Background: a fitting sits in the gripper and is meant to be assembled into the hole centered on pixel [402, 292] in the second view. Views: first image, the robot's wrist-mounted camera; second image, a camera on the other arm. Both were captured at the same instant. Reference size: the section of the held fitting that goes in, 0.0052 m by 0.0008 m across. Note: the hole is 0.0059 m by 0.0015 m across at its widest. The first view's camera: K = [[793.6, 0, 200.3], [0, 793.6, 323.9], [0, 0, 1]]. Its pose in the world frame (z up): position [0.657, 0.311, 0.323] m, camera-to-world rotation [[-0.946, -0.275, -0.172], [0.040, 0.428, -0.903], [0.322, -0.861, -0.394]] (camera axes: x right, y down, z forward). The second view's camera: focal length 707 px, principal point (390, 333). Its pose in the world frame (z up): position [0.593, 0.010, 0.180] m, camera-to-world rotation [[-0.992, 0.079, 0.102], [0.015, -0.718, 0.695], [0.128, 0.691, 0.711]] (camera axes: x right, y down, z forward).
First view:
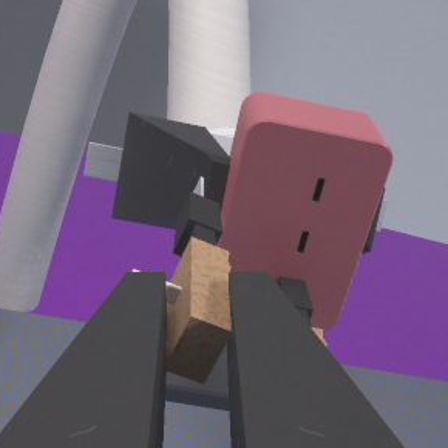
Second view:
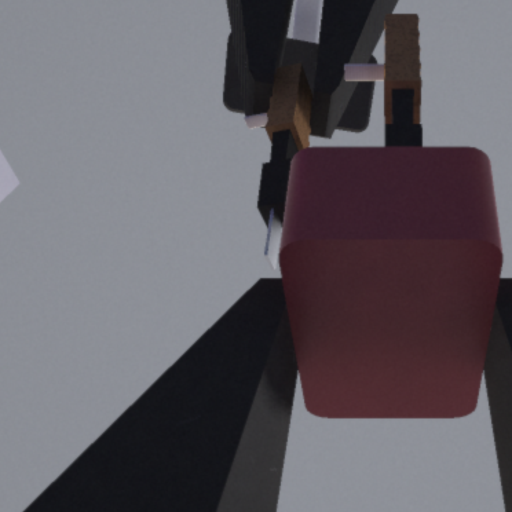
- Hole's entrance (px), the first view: (318, 190)
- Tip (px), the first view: (197, 186)
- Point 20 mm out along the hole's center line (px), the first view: (330, 224)
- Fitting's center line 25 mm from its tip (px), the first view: (197, 231)
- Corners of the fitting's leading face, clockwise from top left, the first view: (200, 176), (203, 177), (194, 196), (191, 195)
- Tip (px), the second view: (269, 263)
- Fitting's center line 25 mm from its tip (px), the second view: (280, 188)
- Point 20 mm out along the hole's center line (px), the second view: (401, 228)
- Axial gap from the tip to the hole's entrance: 7 mm
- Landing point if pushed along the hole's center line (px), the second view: (266, 285)
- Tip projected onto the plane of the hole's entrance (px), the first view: (197, 176)
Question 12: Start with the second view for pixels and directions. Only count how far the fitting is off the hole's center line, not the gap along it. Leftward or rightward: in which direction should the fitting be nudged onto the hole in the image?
Rightward
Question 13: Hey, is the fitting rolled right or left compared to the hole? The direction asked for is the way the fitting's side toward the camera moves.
Left
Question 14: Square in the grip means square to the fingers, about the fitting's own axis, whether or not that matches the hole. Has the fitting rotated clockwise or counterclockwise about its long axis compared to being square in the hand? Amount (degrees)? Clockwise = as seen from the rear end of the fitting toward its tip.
23.5° clockwise
